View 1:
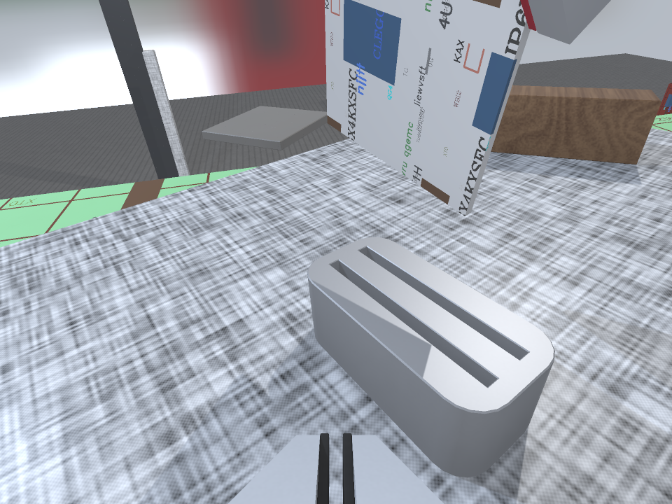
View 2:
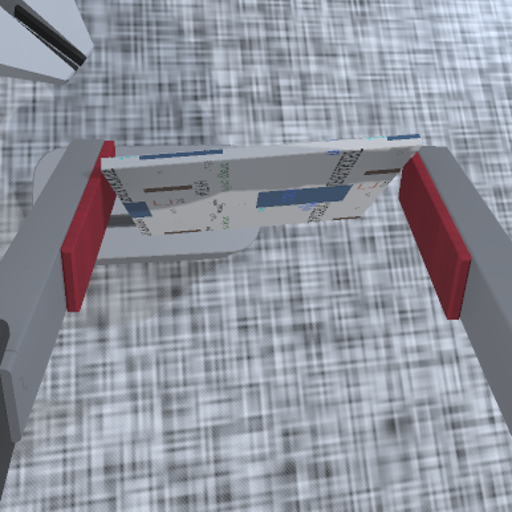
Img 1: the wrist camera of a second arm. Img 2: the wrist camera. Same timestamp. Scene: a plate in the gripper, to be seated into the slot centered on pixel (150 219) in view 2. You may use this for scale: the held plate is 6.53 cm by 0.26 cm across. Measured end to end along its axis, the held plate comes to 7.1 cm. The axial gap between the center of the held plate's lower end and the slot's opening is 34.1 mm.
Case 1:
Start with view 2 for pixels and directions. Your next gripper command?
Swing the plate's rear end 12 degrees right and 4 degrees toward the bottom of the picture, pivoting on its bottom. Move the plate 27.6 mm left and 5.0 mm toward the top of the picture. Then slide it straight in.
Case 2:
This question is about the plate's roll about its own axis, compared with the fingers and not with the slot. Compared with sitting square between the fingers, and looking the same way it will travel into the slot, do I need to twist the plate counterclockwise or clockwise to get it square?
clockwise
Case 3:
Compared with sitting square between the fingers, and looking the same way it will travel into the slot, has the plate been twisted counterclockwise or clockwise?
counterclockwise
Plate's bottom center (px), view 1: [389, 162]
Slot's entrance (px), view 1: [428, 292]
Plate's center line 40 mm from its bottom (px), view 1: [404, 28]
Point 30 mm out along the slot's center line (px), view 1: [437, 210]
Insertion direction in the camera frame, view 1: [0.05, 0.82, 0.57]
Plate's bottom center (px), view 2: [251, 223]
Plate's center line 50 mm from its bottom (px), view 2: [258, 178]
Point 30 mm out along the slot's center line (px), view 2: [159, 205]
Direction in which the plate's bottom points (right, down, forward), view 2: [-0.01, 0.40, 0.92]
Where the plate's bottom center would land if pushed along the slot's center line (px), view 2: [228, 235]
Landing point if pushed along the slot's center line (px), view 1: [387, 248]
